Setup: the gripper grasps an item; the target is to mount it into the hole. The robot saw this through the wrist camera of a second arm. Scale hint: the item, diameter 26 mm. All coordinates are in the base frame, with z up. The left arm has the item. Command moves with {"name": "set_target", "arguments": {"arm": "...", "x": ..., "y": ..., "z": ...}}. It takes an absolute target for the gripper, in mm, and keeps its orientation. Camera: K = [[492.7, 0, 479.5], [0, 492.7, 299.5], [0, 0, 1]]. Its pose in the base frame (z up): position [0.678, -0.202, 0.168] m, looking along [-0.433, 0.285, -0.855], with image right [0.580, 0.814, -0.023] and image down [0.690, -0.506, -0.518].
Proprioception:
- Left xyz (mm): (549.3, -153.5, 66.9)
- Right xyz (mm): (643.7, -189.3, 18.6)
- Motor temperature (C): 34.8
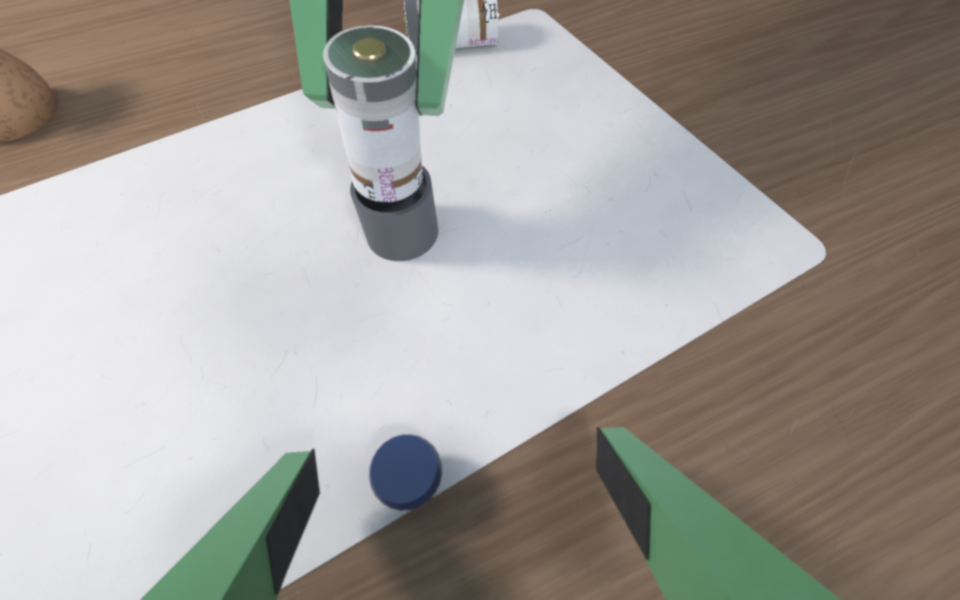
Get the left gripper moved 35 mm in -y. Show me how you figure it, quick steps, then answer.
Now at (549.3, -153.5, 66.9)
Move by (0.0, -35.0, 0.0)
x: 549.3 + 0.0 = 549.3
y: -153.5 - 35.0 = -188.5
z: 66.9 + 0.0 = 66.9
Answer: {"name": "set_target", "arguments": {"arm": "left", "x": 549.3, "y": -188.5, "z": 66.9}}
